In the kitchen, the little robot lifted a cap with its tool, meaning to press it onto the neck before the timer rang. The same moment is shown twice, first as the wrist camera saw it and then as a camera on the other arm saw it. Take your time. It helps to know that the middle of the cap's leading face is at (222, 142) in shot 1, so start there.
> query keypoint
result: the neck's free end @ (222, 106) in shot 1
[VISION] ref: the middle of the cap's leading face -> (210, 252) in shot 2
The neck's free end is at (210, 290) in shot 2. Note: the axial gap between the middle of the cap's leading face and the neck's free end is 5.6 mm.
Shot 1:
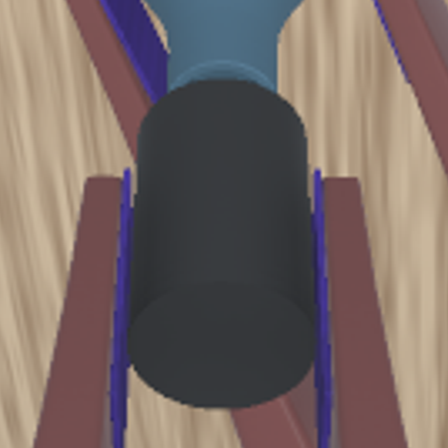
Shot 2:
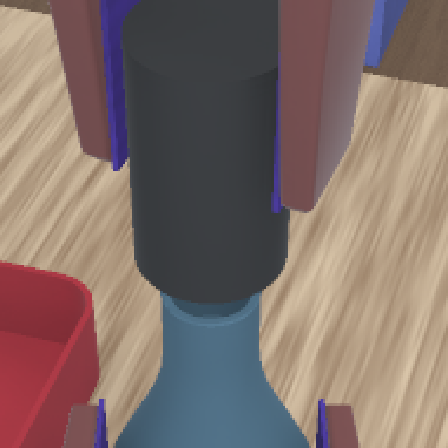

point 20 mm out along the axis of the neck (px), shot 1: (221, 243)
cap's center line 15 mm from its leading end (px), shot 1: (222, 247)
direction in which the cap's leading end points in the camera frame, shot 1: [0.00, -0.70, 0.72]
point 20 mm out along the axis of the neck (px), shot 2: (210, 146)
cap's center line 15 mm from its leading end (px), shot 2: (210, 141)
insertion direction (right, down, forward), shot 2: [0.00, 0.63, 0.77]
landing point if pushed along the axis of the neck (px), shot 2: (211, 289)
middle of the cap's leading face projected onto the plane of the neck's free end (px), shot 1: (222, 105)
